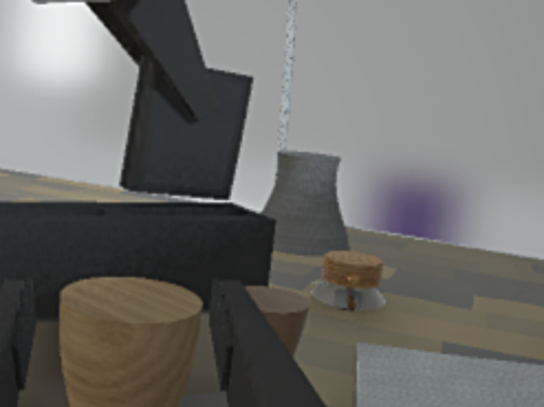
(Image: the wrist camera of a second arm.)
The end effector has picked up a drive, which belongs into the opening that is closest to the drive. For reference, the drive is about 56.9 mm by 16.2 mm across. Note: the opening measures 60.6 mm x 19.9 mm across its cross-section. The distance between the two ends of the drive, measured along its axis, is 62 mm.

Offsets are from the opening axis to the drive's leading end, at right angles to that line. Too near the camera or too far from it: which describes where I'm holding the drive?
Too far from it.

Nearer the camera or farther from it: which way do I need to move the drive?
Nearer the camera.

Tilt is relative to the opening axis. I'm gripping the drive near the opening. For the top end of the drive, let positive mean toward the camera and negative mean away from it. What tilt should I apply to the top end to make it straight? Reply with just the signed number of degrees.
-2

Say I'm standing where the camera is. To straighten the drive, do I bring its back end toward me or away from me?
Away

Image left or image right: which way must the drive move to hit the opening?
Image right

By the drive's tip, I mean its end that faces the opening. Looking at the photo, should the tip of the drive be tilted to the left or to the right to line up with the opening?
To the right.

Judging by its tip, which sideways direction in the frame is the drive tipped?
Left
